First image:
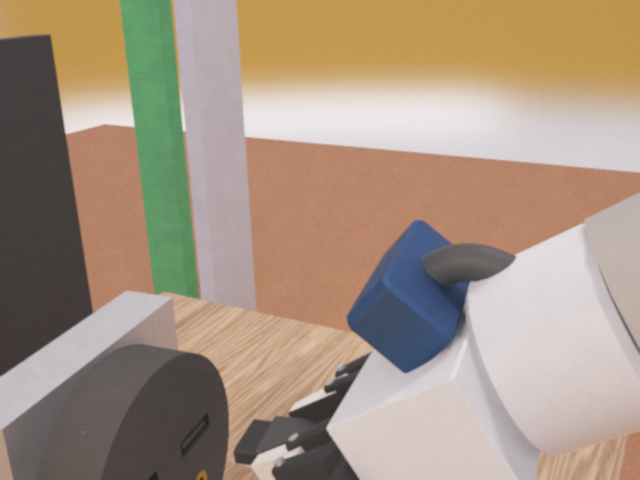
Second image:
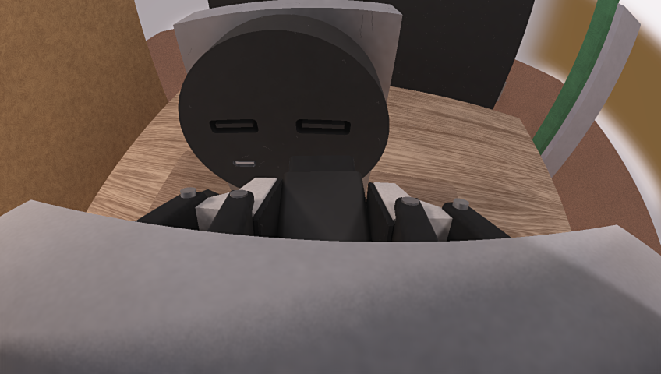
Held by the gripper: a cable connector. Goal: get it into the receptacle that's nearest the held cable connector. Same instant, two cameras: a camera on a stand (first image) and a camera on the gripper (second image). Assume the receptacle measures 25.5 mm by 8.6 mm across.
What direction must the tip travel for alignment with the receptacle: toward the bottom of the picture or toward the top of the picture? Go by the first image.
Down

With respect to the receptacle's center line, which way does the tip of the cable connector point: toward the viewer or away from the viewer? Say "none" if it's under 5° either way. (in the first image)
none

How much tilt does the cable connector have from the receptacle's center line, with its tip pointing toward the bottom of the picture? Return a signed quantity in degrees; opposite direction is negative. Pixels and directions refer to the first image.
4.1

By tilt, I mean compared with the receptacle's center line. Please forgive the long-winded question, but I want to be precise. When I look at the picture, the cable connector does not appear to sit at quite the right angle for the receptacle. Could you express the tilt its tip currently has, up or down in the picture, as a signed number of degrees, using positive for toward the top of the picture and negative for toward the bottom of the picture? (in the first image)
-4.1°

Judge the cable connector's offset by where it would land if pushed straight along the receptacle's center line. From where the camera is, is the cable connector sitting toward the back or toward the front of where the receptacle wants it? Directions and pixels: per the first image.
front

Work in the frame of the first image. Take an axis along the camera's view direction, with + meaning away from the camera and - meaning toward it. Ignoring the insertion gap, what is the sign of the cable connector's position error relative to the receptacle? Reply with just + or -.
-
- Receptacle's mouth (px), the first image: (195, 434)
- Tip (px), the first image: (244, 440)
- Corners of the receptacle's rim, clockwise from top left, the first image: (208, 411), (209, 426), (182, 459), (180, 443)
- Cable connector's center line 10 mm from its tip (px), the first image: (265, 443)
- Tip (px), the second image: (321, 162)
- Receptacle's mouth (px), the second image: (323, 127)
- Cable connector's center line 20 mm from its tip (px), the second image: (322, 204)
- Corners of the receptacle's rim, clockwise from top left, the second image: (295, 119), (351, 121), (349, 135), (296, 133)
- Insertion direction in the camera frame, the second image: [0.05, -0.79, 0.62]
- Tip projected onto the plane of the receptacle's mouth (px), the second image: (323, 123)
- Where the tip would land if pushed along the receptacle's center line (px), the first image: (195, 429)
